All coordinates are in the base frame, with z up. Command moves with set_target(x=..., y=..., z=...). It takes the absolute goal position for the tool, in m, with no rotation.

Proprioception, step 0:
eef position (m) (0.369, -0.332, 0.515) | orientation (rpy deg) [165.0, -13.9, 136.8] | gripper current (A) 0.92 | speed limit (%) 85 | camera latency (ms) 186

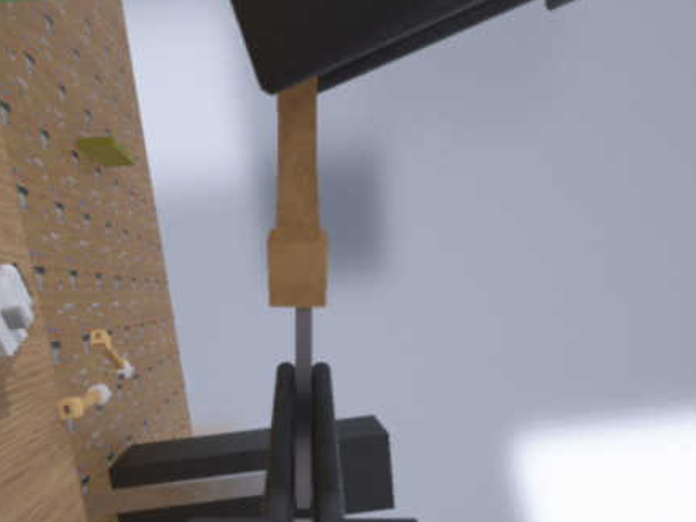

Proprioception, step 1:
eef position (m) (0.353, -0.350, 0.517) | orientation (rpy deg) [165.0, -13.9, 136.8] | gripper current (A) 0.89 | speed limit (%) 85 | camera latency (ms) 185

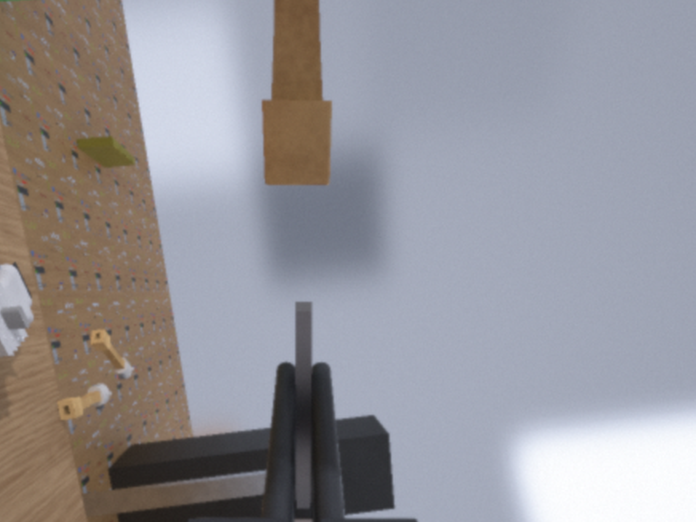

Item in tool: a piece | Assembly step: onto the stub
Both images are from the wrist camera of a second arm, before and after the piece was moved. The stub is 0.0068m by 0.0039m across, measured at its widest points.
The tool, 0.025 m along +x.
set_target(x=0.378, y=-0.350, z=0.517)
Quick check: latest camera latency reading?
185 ms
